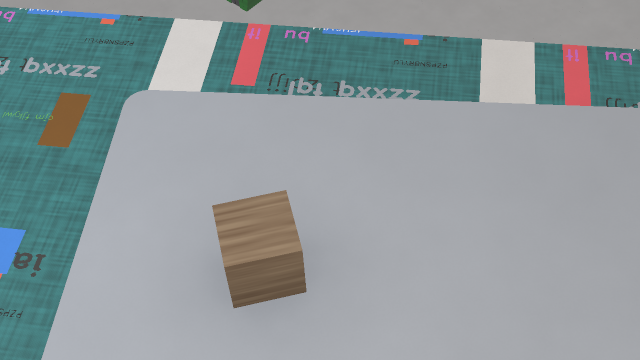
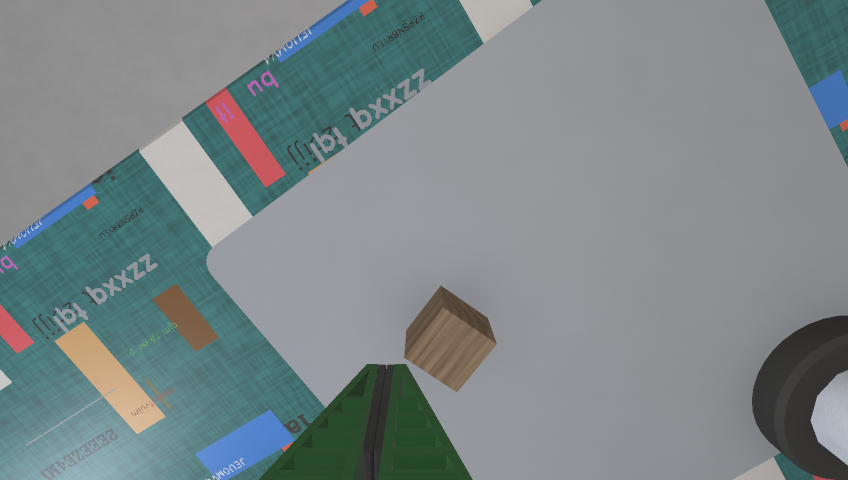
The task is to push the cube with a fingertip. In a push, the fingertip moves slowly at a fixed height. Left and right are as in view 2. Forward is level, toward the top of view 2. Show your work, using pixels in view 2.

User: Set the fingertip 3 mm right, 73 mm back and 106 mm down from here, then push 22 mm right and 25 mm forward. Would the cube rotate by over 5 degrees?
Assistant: Center of mass: (448, 336)
Path: (409, 402) to (450, 359)
Looking along the push, its line passes 11 mm right of the center of mass.
Pushing on the right turns it counterclockwise.
Answer: Yes.
